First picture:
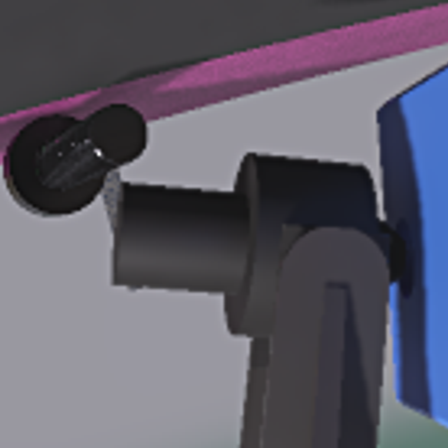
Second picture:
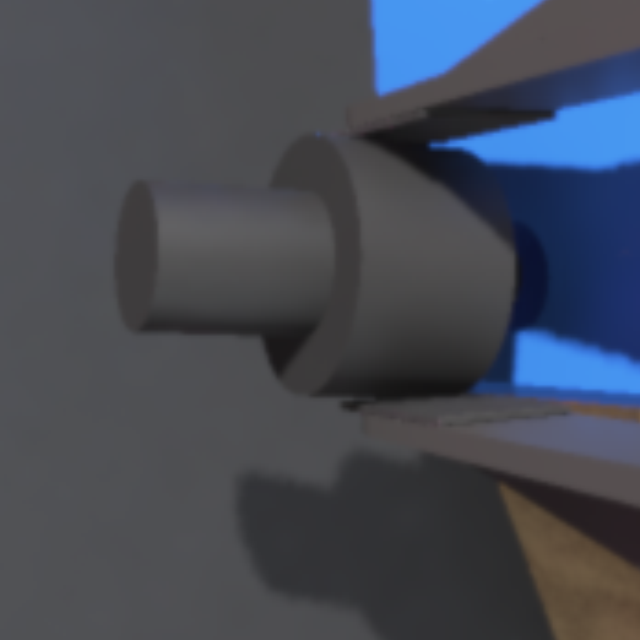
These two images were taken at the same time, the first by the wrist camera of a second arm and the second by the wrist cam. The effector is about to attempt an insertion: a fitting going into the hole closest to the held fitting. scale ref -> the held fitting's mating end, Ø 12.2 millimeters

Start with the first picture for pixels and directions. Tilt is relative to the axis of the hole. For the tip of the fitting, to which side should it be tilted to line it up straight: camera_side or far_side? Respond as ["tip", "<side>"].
["tip", "camera_side"]
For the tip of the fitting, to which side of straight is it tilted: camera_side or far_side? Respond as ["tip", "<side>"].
["tip", "far_side"]
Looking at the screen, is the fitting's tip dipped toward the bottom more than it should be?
Yes
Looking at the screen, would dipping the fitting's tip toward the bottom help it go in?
No
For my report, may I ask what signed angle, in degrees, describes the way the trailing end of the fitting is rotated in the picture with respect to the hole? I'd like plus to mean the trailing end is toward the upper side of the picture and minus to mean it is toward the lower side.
+9°
